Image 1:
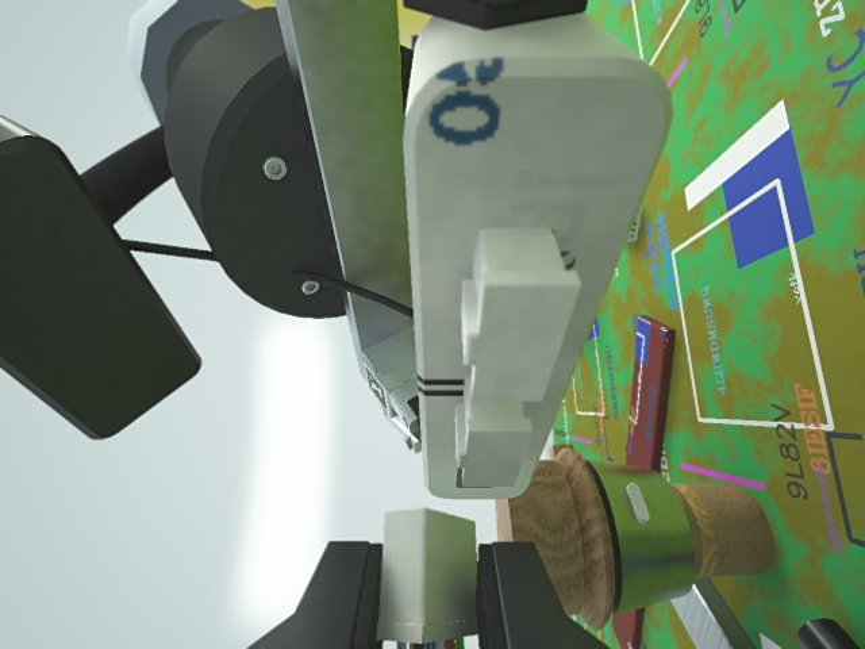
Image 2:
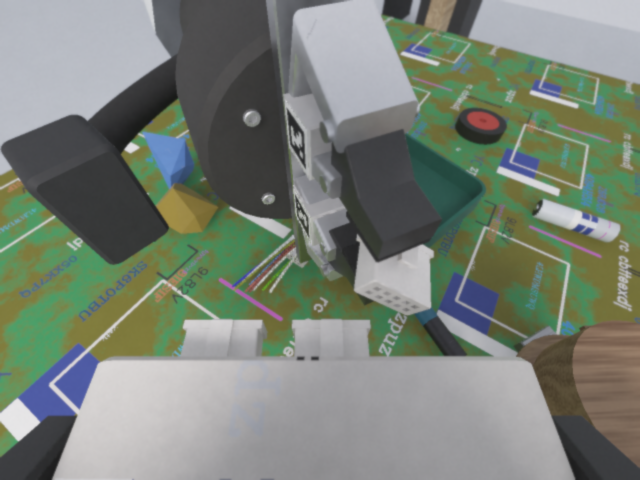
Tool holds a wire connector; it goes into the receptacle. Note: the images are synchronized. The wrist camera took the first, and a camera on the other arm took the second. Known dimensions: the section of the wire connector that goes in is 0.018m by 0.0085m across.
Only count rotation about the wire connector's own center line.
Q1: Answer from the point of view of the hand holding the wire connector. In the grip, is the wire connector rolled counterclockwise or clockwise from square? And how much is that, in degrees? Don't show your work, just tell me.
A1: 31 deg counterclockwise
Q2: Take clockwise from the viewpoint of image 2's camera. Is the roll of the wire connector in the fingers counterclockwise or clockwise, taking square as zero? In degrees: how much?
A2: 31 deg clockwise
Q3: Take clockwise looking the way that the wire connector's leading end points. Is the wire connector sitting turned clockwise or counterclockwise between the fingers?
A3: Counterclockwise
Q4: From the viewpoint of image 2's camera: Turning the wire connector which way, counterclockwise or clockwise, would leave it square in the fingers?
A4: Counterclockwise
